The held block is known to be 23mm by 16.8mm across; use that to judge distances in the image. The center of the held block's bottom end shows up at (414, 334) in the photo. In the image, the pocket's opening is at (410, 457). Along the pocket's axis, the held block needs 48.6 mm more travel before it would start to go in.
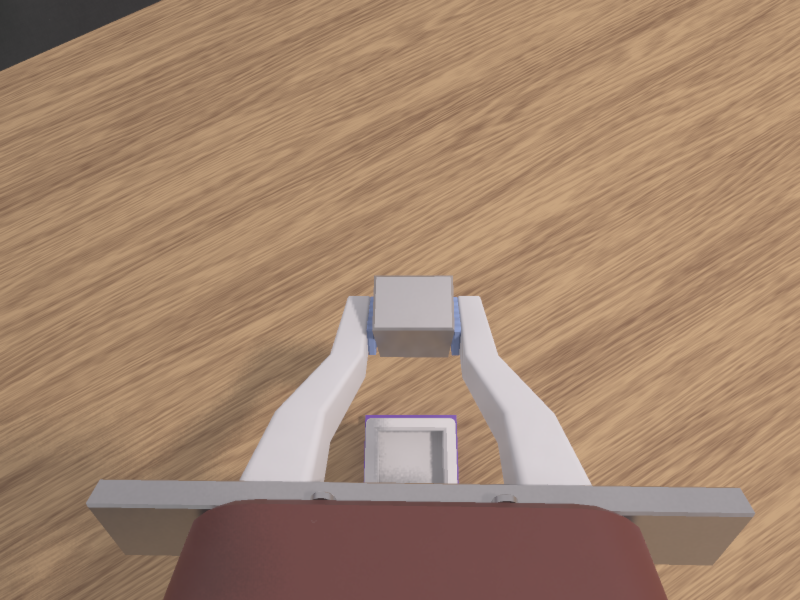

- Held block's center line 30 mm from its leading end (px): (413, 303)
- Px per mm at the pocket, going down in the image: 2.5
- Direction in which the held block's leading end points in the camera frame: [0.04, 0.36, 0.93]
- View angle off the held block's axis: 17°
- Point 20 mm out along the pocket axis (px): (410, 458)
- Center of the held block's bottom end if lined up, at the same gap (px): (409, 459)
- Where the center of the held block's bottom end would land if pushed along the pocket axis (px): (413, 359)
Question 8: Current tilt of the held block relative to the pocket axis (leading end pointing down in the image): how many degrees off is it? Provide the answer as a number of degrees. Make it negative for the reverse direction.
3
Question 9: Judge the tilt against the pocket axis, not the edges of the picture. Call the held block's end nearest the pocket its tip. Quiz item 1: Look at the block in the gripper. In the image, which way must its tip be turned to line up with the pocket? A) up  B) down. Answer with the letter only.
A
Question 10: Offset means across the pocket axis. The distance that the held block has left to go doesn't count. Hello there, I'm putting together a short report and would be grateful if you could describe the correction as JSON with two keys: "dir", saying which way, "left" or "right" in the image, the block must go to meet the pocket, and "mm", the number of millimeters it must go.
{"dir": "left", "mm": 1.8}
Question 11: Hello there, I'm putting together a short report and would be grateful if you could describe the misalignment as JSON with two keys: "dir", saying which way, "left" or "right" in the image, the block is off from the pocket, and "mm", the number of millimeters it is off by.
{"dir": "right", "mm": 1.8}
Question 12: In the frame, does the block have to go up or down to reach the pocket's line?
It has to go down in the frame.
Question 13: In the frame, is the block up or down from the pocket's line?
It's up from the line in the frame.
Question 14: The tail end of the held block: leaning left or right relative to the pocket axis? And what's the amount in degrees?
0°
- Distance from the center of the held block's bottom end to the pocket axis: 41.4 mm
